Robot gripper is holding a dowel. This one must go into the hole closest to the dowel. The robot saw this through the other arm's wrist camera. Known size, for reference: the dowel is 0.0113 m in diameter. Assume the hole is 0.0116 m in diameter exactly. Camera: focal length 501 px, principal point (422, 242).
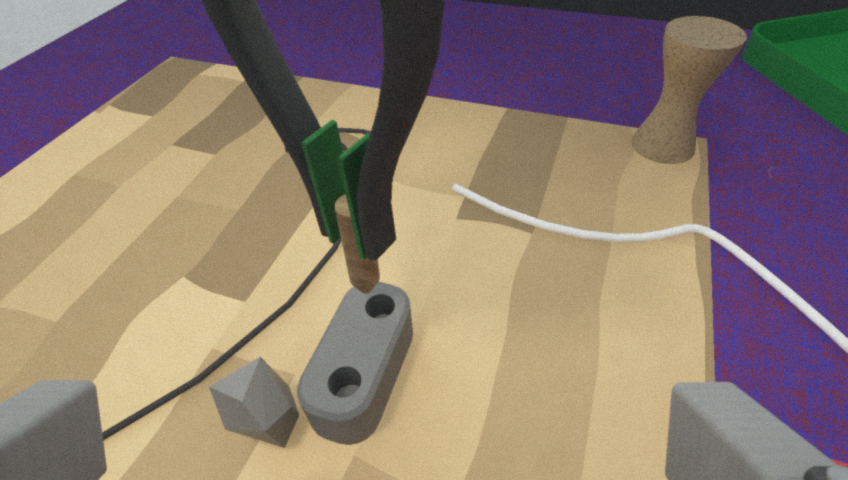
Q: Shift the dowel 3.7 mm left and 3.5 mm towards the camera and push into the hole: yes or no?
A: No. That move goes the wrong way. Move the dowel 3.7 mm right and 3.5 mm towards the camera. Then push it straight in.
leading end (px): (366, 288)
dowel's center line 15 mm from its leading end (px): (362, 262)
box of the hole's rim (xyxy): [364, 294, 395, 318]
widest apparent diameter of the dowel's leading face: 13 px
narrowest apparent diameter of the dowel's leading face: 10 px
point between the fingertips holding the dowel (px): (359, 239)
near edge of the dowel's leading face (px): (367, 293)
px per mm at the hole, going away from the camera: 2.1
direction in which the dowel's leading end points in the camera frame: [0.02, 0.69, 0.72]
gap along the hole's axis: 7.6 mm
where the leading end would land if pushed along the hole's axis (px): (369, 300)
